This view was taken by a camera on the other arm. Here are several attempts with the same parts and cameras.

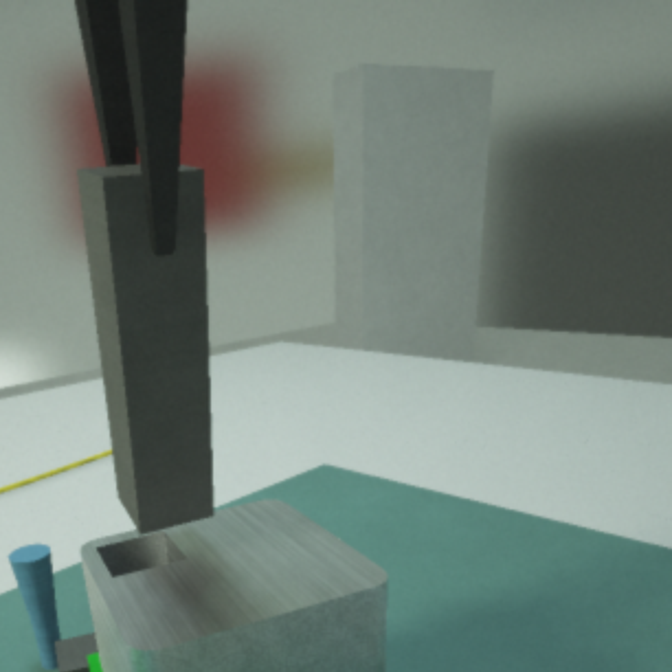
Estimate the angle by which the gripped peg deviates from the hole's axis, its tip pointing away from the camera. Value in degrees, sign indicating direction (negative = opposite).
10
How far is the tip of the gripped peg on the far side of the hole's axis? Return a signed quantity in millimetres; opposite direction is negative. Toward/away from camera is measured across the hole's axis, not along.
2
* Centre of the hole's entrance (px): [140, 552]
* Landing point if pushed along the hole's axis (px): [169, 546]

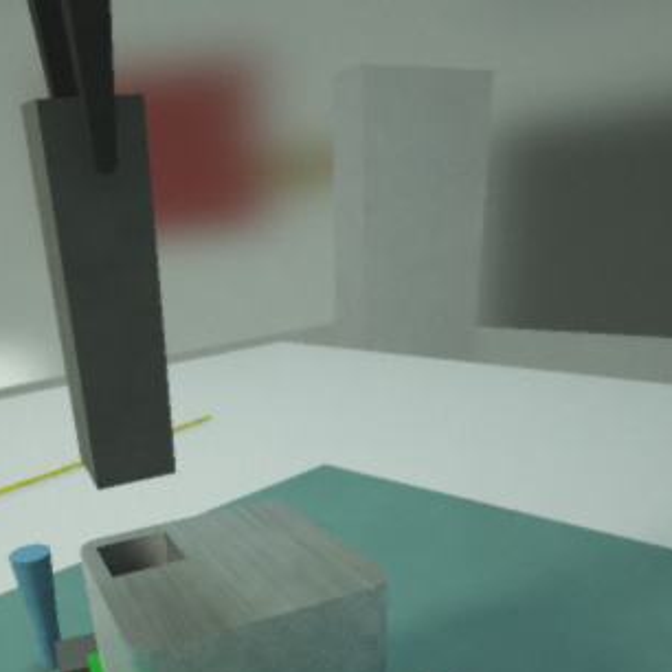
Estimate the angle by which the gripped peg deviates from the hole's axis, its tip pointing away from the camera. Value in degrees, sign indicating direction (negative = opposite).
8
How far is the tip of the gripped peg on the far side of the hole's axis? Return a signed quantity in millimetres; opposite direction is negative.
2
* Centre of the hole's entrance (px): [140, 552]
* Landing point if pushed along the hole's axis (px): [139, 550]

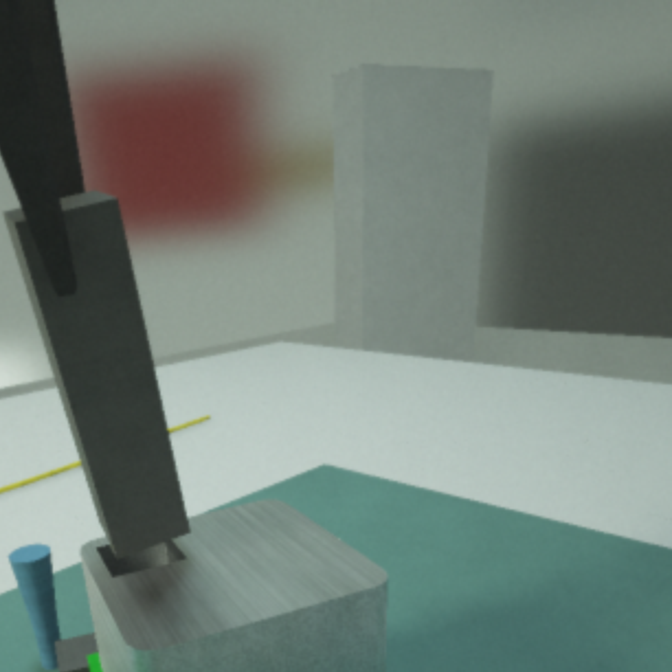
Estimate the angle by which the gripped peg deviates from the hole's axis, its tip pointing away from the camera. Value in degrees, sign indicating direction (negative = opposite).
10
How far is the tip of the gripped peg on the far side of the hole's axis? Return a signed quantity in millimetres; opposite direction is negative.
1
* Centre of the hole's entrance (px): [140, 552]
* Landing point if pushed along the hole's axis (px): [146, 550]
